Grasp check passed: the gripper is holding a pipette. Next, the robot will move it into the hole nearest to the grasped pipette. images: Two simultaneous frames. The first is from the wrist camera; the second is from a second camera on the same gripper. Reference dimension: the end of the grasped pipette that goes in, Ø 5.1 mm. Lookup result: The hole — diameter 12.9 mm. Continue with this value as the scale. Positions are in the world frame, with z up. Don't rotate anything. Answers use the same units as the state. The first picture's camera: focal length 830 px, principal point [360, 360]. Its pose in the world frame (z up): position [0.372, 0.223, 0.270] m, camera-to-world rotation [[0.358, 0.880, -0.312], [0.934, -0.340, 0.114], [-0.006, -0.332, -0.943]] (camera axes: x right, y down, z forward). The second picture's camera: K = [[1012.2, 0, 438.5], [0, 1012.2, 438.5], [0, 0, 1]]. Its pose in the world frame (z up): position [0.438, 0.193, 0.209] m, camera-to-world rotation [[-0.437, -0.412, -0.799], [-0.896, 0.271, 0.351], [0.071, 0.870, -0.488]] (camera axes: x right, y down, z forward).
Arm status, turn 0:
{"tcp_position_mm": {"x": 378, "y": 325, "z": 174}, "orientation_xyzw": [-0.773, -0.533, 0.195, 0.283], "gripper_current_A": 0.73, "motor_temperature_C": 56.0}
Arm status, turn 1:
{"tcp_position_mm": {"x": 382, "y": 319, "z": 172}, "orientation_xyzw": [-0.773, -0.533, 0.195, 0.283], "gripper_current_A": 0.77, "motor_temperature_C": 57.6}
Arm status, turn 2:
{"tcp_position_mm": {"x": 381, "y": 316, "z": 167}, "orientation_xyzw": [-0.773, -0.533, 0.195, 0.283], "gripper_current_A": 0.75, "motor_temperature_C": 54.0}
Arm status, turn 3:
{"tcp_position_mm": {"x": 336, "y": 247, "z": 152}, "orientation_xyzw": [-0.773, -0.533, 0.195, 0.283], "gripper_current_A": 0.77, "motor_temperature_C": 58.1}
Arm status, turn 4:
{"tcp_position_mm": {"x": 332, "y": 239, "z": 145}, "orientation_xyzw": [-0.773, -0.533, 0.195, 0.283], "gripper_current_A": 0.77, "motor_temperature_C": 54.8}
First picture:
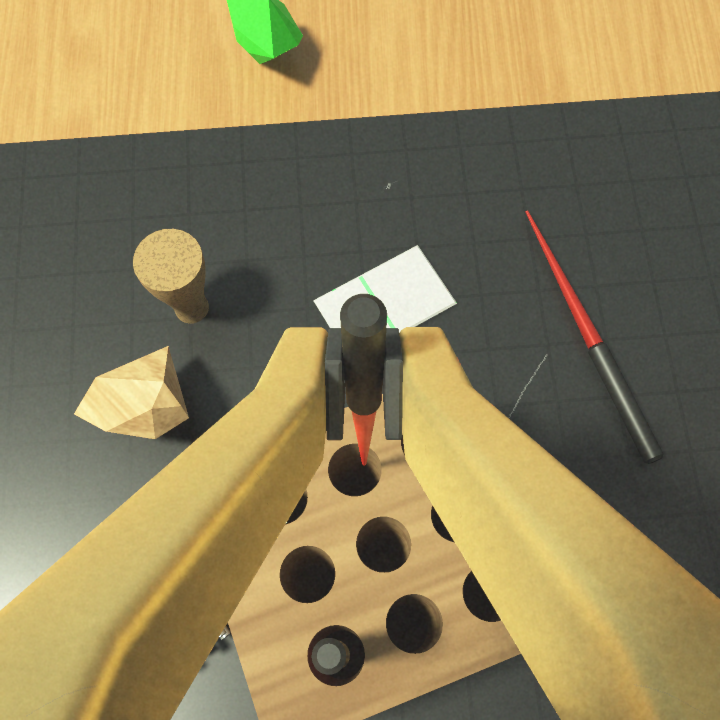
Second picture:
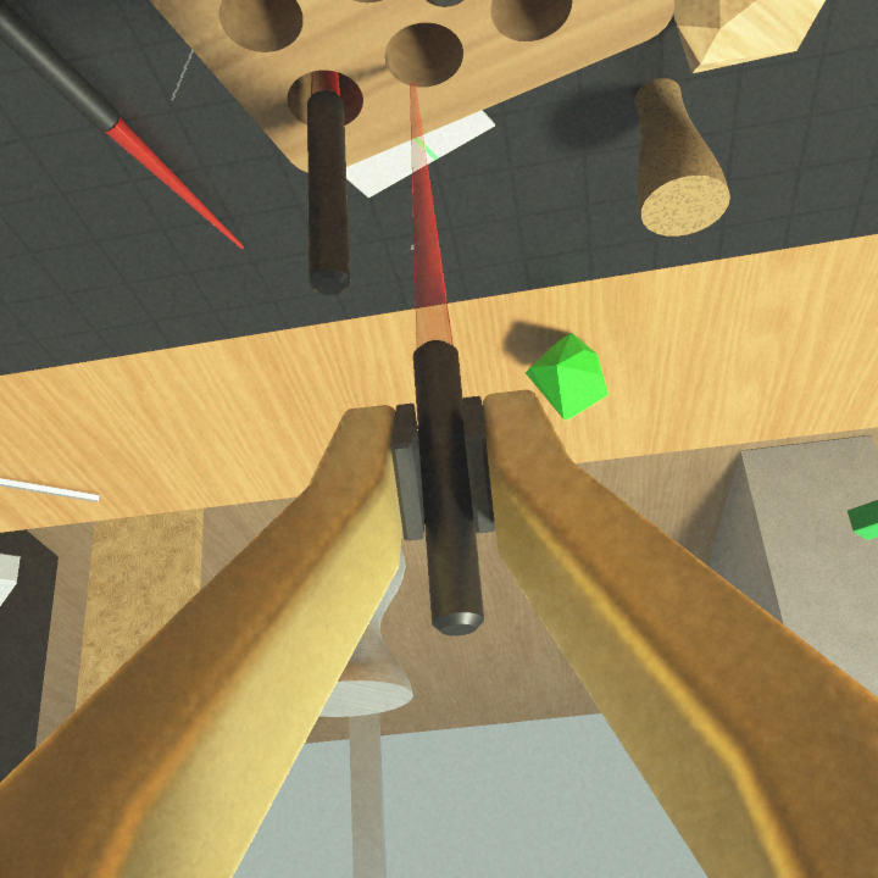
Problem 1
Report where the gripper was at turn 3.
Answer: {"x": 336, "y": 247, "z": 152}

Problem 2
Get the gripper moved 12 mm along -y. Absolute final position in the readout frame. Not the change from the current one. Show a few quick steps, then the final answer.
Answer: Now at {"x": 332, "y": 239, "z": 145}
Move by {"x": 0, "y": -12, "z": 0}
x: 332 + 0 = 332
y: 239 - 12 = 227
z: 145 + 0 = 145
Answer: {"x": 332, "y": 227, "z": 145}
